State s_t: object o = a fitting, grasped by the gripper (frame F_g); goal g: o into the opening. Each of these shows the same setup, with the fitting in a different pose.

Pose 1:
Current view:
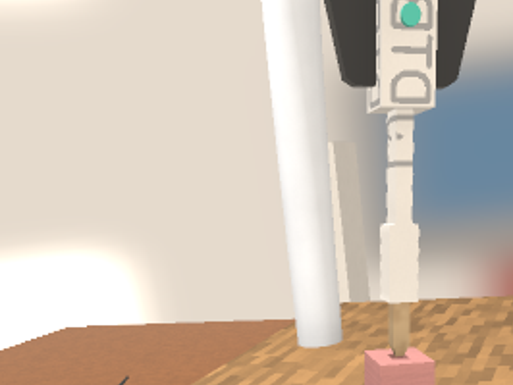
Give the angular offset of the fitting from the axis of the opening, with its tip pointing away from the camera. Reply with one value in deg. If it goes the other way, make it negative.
0

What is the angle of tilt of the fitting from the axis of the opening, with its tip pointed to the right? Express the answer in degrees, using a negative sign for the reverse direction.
0

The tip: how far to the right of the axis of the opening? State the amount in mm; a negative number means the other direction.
0
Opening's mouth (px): [398, 355]
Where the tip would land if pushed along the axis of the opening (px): [398, 355]

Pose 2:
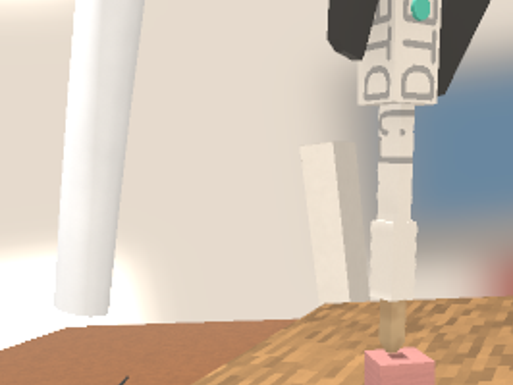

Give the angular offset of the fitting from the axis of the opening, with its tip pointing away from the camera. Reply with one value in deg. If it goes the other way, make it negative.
3

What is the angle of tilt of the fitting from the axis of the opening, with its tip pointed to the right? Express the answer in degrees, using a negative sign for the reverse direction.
-1

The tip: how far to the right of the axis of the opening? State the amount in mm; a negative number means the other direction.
-2
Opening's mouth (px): [398, 355]
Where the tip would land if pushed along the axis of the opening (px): [390, 356]

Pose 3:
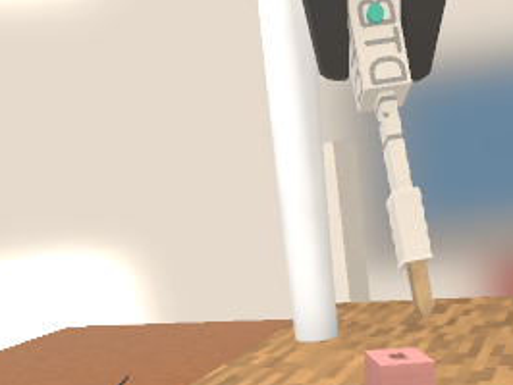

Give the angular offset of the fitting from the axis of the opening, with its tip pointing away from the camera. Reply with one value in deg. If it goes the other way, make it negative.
-15

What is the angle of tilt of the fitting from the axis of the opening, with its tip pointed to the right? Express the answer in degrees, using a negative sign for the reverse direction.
12

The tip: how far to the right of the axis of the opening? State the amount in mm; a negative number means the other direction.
9
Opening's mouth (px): [398, 355]
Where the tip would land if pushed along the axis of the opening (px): [424, 349]

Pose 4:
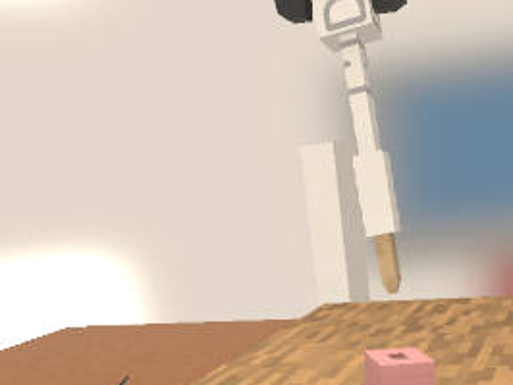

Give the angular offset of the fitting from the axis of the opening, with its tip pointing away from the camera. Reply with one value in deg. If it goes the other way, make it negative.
-4

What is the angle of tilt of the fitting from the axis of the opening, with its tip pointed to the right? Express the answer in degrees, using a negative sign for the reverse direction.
10

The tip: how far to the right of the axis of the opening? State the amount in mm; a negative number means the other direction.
-2
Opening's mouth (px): [398, 355]
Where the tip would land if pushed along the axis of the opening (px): [393, 356]

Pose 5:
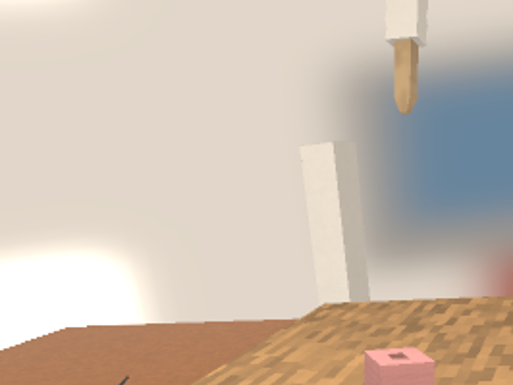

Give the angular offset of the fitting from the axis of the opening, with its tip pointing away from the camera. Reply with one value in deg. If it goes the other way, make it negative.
-2

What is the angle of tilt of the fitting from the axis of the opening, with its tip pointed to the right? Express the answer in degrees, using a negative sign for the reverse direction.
-1

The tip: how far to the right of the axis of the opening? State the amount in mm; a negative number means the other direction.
1
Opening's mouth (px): [398, 355]
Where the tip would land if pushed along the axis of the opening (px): [402, 351]

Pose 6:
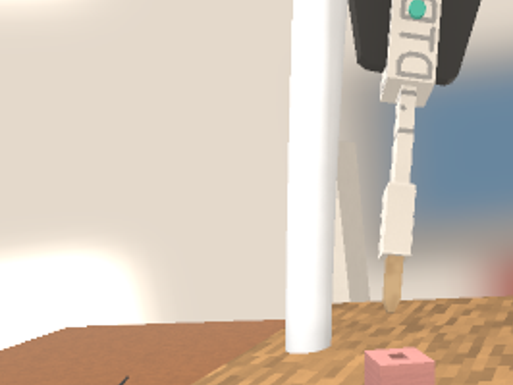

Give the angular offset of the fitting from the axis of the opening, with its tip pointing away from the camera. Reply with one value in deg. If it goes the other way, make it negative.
-18

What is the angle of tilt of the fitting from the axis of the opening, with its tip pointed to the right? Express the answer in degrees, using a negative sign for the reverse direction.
-4

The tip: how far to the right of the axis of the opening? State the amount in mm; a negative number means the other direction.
-3
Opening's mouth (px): [398, 355]
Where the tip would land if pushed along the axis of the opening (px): [390, 349]
